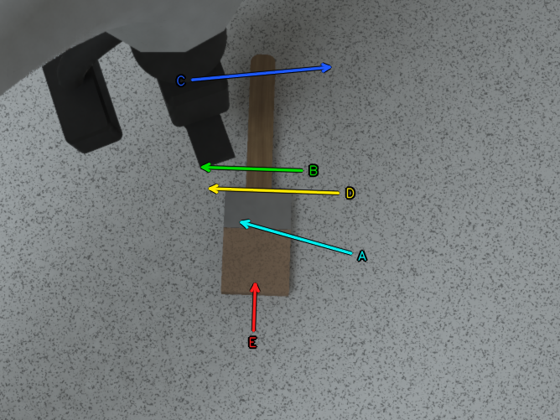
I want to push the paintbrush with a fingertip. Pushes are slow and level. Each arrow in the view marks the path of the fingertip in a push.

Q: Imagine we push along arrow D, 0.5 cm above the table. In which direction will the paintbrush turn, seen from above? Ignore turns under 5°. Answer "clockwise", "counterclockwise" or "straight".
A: counterclockwise
